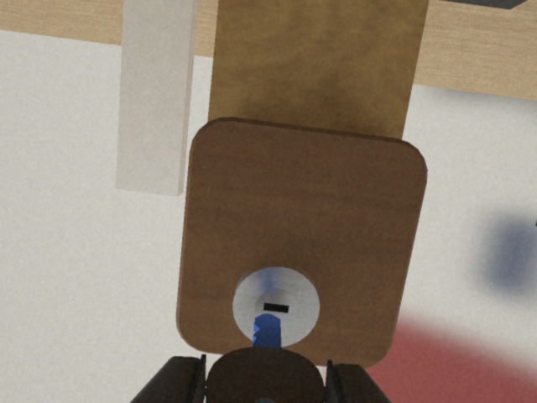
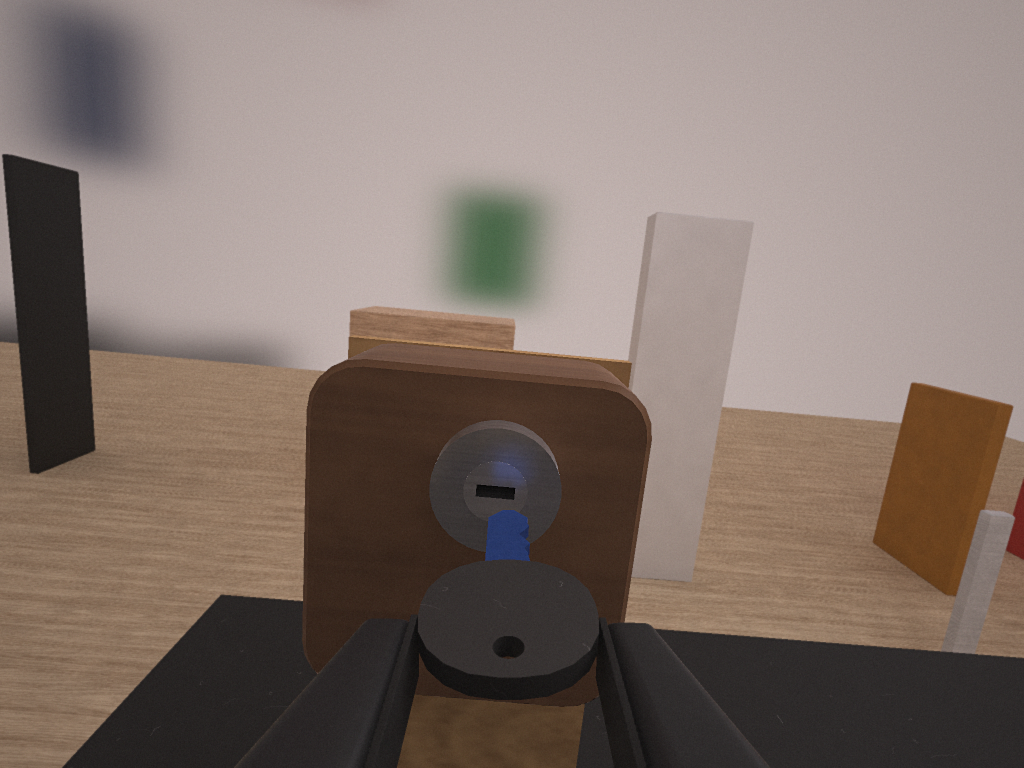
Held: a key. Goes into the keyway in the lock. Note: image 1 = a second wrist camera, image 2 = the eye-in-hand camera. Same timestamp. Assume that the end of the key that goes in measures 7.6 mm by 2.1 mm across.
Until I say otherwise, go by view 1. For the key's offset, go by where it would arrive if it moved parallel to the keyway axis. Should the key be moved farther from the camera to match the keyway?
Yes
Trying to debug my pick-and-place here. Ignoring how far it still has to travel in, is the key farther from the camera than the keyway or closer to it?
Closer
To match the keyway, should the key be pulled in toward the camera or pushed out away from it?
Pushed out
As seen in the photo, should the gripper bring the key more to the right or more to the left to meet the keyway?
It should bring it more to the right.
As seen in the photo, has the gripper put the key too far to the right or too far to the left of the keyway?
It has put it too far to the left.
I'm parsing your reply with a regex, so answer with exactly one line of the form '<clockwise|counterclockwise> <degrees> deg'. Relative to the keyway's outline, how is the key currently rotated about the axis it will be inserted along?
counterclockwise 4 deg
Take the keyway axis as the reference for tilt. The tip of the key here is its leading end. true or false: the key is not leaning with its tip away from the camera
false
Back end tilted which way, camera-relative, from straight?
Toward the camera.
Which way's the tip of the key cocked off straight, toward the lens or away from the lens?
Away
